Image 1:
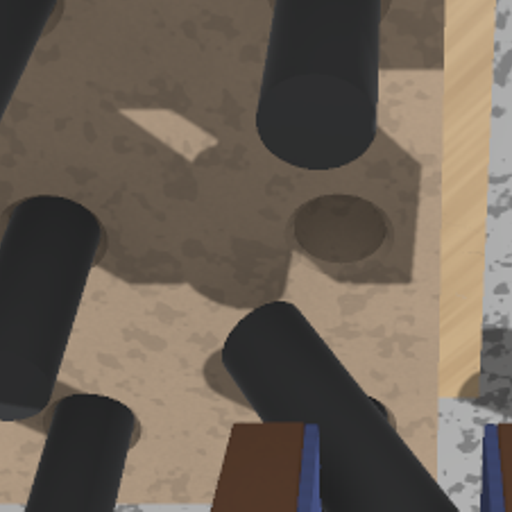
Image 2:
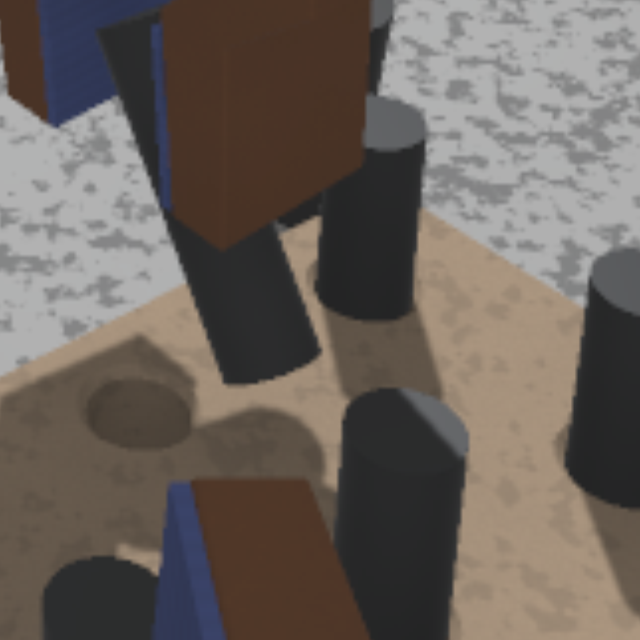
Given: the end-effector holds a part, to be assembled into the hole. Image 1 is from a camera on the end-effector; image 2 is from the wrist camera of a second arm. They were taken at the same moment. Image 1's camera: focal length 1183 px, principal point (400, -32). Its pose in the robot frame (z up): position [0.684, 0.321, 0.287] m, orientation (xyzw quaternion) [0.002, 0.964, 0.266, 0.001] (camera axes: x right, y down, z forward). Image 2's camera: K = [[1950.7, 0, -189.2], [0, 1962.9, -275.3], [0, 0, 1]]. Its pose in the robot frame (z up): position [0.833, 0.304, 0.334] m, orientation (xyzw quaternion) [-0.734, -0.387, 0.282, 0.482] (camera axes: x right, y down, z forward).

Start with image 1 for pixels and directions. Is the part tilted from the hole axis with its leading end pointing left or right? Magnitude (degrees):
Left, 34 degrees
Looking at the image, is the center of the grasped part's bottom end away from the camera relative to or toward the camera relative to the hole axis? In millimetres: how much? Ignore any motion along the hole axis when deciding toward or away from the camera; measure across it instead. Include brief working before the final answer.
Image 1: leading end at (262, 338), hole at (339, 235)
Image 2: leading end at (272, 365), hole at (138, 406)
Let g be the gap along the axis, d the offset away from image 1's camera, and s the offset to the right in image 1
s ≈ -9.0 mm
In image 1 it looks 14.0 mm out along the axis: 0.69 g + 0.72 d + 0.03 s = 14.0
In image 2 it looks 15.4 mm across the axis (right is positive): 0.81 d - 0.59 s = 15.4
Solving: g = 7.7 mm, d = 12.5 mm
=> Away, 12.5 mm
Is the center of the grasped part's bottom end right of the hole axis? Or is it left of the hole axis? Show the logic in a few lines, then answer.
Leading end at (262, 338), hole at (339, 235)
Gap along the axis ≈ 7.6 mm
Pushed straight in, it lands at (267, 296)
Its miss has a component of 65.6 px left
Scale that way ≈ 7.29 px/mm
Offset = 65.6 / 7.29 = 9.0 mm
=> Left
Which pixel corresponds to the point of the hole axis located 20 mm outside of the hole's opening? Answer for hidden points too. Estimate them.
(332, 353)
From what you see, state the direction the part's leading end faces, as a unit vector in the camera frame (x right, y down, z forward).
[-0.57, -0.43, 0.70]
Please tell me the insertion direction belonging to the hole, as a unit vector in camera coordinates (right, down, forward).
[0.00, -0.51, 0.86]
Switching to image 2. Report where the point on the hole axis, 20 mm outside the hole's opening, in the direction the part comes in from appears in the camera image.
(142, 269)
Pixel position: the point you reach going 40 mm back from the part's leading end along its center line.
(151, 39)
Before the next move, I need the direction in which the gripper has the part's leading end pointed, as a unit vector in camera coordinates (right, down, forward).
[0.33, 0.93, -0.14]
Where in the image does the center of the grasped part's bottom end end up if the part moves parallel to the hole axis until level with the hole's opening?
(269, 417)
